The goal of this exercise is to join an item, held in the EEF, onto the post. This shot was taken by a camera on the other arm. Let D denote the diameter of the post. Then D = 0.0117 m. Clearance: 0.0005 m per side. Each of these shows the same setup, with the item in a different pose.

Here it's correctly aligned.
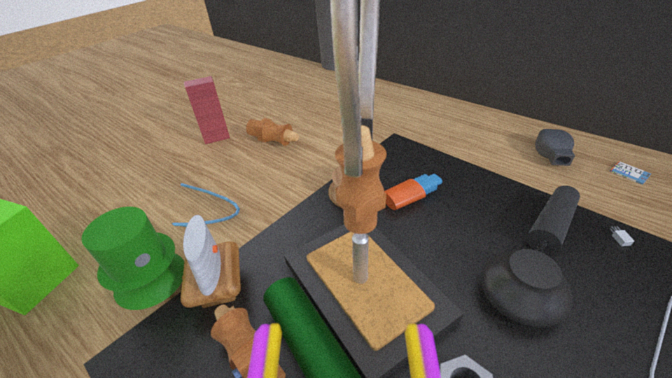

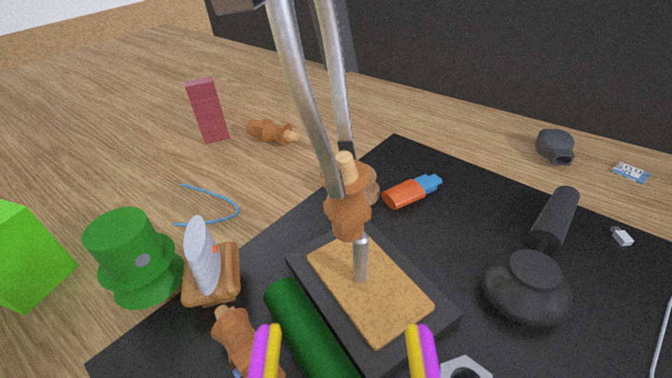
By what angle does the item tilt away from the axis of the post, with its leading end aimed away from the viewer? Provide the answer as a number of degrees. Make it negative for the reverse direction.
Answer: 8
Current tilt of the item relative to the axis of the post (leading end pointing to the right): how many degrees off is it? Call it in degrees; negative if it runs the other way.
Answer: 1
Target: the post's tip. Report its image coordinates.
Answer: (360, 235)
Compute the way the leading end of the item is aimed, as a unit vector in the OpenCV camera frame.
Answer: [0.06, 0.65, 0.76]

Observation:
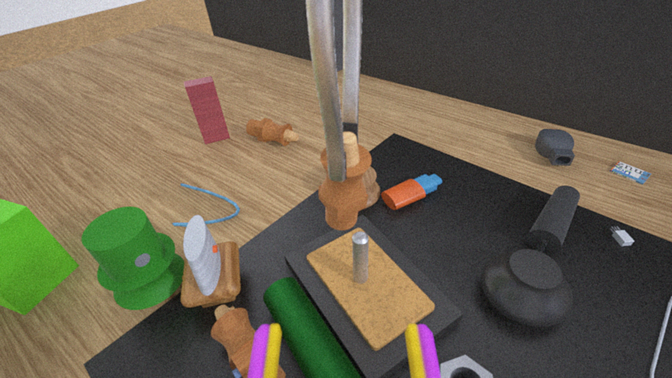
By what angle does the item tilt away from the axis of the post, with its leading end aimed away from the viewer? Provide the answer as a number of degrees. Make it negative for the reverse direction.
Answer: 8
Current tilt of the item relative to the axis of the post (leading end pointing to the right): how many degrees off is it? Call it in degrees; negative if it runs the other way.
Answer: -5
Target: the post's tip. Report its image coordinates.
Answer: (360, 235)
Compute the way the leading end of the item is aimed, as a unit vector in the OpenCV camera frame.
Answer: [-0.04, 0.66, 0.75]

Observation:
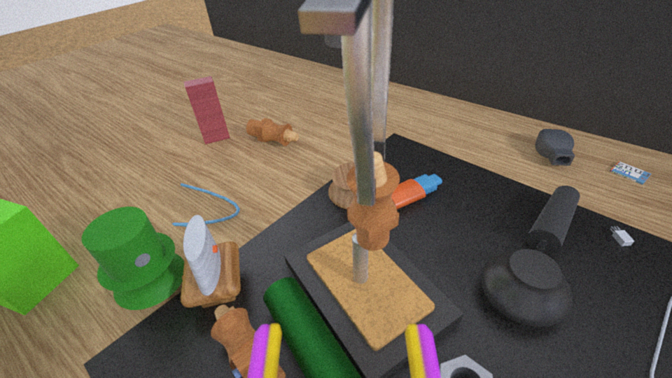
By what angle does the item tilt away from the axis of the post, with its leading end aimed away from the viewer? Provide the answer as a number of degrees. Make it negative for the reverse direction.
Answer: 6
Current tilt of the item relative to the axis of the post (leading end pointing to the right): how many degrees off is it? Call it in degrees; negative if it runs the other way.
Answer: 1
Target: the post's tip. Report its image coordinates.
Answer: (360, 235)
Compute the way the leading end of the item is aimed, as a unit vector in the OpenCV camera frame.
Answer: [0.08, 0.68, 0.73]

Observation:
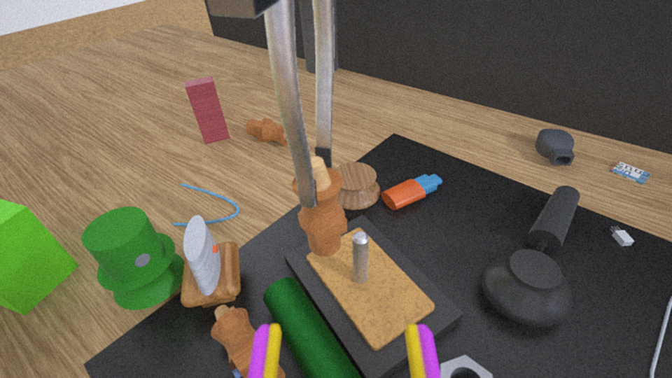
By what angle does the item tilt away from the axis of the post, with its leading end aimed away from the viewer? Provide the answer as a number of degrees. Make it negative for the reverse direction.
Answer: 2
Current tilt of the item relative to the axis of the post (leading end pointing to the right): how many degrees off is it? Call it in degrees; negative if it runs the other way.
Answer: 1
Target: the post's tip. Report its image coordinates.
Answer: (360, 235)
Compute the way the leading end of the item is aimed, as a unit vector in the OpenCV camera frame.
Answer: [0.06, 0.73, 0.69]

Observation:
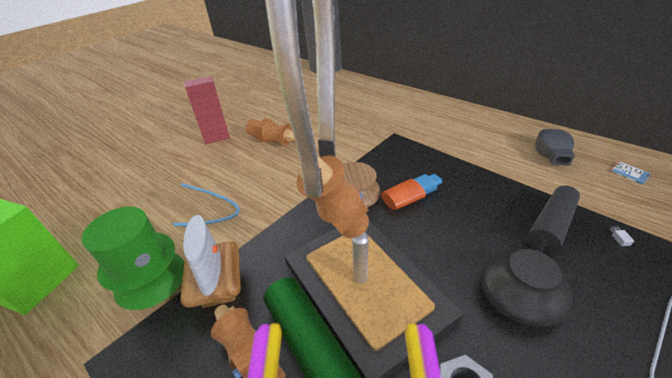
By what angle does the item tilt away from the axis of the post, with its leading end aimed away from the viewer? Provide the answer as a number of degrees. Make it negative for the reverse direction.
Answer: 13
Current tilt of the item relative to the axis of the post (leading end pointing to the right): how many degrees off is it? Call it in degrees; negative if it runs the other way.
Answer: 19
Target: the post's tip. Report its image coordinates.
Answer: (360, 235)
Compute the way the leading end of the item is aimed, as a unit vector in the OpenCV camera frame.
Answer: [0.38, 0.55, 0.74]

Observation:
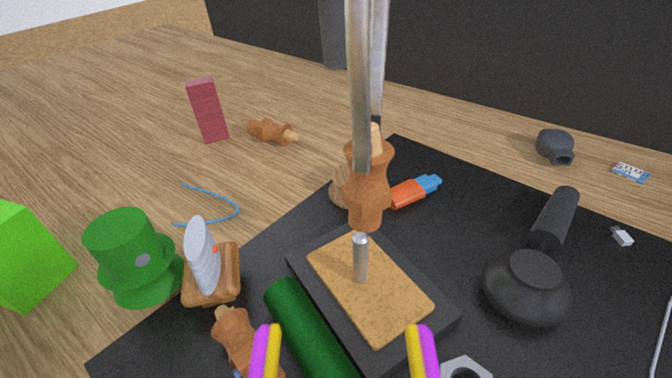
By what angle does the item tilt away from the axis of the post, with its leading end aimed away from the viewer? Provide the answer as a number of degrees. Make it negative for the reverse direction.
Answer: -2
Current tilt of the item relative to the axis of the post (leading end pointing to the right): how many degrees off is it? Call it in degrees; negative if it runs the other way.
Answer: -2
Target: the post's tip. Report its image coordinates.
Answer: (360, 235)
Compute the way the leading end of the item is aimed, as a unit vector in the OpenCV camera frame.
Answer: [0.01, 0.77, 0.64]
